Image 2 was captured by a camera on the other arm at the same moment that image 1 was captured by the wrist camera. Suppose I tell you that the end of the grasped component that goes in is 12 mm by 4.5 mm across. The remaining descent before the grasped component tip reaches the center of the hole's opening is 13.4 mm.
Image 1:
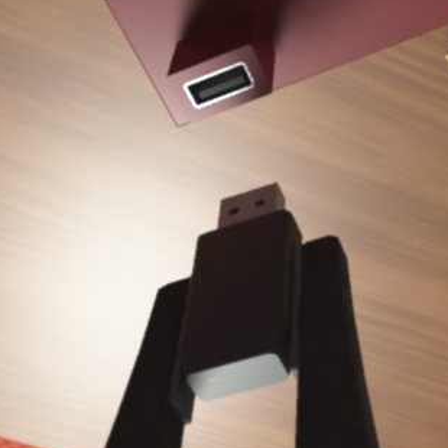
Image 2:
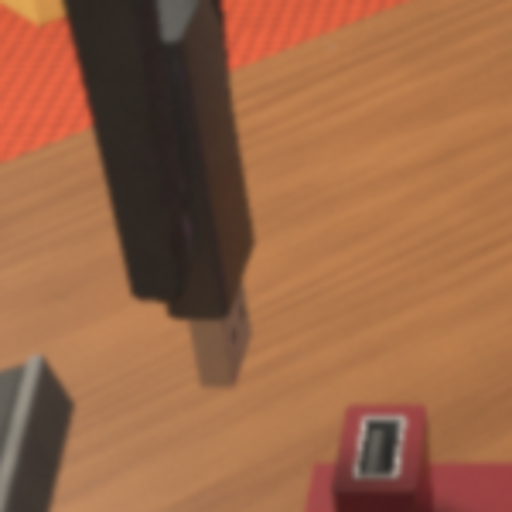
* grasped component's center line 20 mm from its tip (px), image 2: x=202, y=225
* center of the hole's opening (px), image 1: x=219, y=85
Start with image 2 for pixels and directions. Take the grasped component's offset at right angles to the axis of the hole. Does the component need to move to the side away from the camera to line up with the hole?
No
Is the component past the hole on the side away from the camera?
Yes
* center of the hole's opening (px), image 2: x=380, y=446
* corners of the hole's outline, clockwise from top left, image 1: x=185, y=85, x=242, y=63, x=253, y=84, x=196, y=106
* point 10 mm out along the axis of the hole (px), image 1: x=214, y=109
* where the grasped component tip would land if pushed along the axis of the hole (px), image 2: x=239, y=444
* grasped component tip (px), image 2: x=226, y=360
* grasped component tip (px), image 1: x=253, y=199
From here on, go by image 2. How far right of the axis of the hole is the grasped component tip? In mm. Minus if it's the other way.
-18.1
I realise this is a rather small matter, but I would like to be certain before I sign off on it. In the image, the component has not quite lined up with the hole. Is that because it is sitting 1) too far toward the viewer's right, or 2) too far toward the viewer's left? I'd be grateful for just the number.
2
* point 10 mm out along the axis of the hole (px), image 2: x=374, y=384
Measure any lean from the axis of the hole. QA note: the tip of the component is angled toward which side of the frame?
Right
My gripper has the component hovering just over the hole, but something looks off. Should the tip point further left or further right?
Further left.
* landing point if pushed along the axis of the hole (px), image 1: x=256, y=163
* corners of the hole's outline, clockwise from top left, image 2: x=366, y=418, x=402, y=418, x=394, y=476, x=356, y=476
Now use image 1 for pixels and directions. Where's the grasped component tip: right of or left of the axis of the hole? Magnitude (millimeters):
9.5 mm right
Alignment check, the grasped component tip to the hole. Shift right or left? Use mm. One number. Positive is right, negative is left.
-9.5
